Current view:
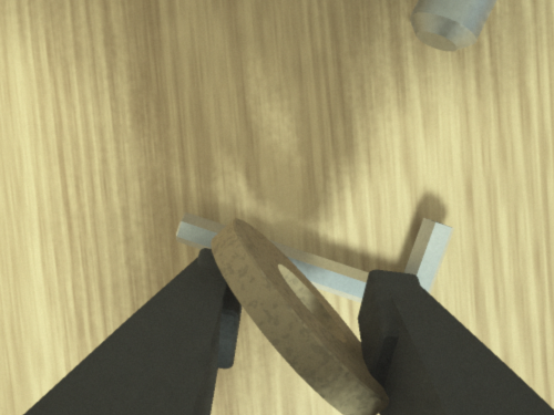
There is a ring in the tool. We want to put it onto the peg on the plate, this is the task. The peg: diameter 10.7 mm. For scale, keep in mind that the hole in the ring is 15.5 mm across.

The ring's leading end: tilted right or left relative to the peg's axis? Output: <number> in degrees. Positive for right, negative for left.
21.1
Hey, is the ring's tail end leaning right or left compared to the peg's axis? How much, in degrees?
21.1° left
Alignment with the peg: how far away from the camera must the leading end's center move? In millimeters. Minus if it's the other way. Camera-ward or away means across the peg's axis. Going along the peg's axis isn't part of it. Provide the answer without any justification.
4.1
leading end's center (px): x=311, y=301
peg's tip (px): x=436, y=41
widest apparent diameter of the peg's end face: 44 px
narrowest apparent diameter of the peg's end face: 14 px
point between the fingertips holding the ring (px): x=303, y=287
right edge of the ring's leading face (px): x=392, y=394
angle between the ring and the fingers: 71.8°
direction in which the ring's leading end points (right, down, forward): [0.73, -0.68, -0.09]
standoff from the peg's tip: 44.9 mm
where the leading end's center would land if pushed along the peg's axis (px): x=445, y=35
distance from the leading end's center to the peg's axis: 4.2 mm
